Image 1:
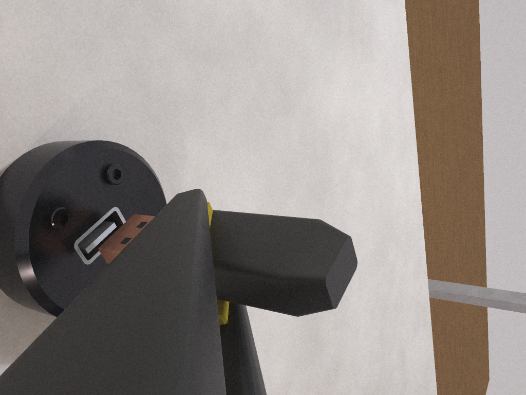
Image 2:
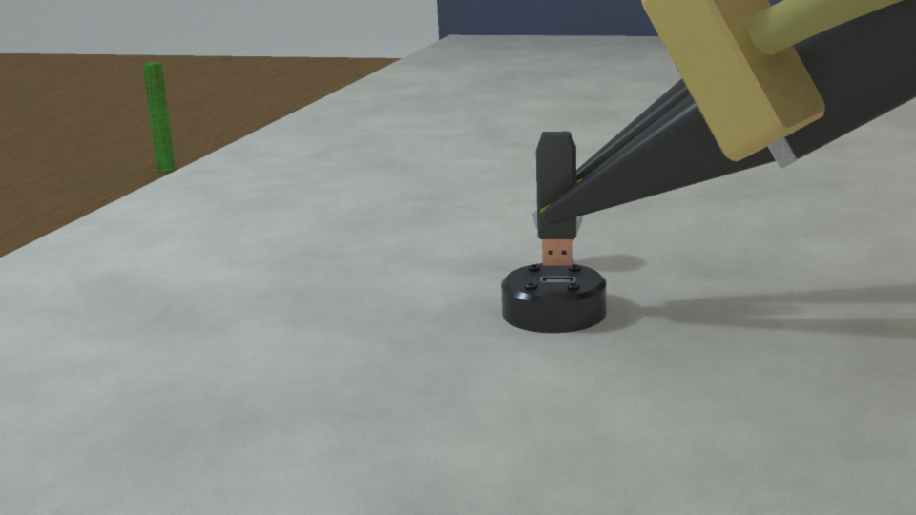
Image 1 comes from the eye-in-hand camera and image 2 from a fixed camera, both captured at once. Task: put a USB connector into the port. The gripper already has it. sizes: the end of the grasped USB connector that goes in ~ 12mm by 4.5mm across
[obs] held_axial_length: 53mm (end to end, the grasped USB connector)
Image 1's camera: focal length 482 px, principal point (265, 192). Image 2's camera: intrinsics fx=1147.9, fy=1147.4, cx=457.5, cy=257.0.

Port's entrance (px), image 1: (101, 235)
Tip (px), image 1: (120, 238)
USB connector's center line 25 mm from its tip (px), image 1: (207, 251)
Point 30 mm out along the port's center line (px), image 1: (201, 250)
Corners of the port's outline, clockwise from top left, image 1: (76, 244), (115, 209), (124, 226), (87, 261)
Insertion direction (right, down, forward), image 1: [-0.83, -0.05, 0.55]
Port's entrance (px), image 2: (558, 279)
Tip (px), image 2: (557, 264)
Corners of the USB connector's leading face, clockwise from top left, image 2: (543, 262), (573, 262), (572, 266), (542, 266)
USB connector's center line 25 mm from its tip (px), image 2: (556, 204)
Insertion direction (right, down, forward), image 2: [0.04, 0.94, 0.33]
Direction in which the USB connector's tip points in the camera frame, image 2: [0.04, 0.94, 0.33]
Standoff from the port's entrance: 6.4 mm
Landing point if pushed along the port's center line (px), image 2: (558, 279)
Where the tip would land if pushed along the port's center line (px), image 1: (102, 235)
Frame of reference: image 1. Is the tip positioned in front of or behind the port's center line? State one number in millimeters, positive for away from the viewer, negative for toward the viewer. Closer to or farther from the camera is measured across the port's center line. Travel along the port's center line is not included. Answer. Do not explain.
0.0
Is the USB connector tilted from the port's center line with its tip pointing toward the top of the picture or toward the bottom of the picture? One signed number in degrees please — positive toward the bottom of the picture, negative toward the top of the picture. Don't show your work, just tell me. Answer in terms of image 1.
0
